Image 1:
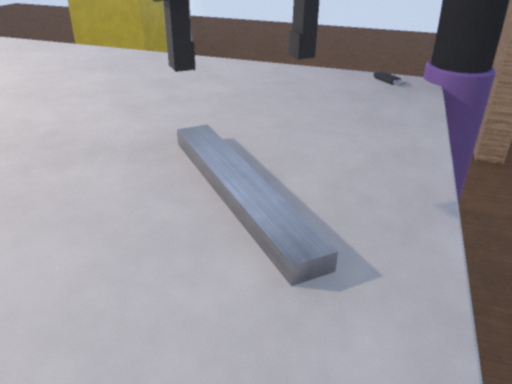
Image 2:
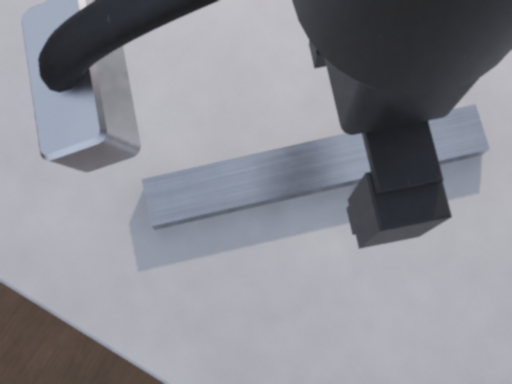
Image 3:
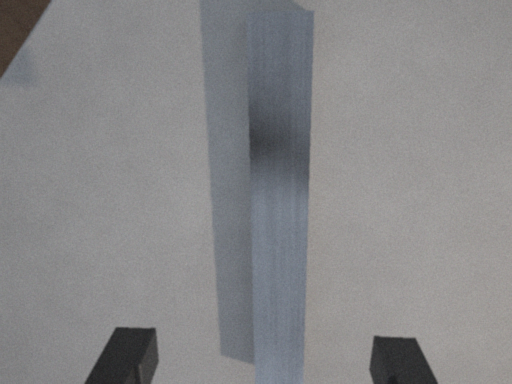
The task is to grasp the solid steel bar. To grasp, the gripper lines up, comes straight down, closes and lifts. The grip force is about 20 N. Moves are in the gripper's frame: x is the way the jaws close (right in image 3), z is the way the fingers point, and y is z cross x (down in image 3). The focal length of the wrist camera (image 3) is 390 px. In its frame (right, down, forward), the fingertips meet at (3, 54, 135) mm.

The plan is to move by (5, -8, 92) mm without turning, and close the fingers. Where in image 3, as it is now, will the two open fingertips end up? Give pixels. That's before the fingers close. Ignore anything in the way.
(210, 217) and (341, 221)

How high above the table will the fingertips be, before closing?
7 mm

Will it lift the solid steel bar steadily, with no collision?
Yes.
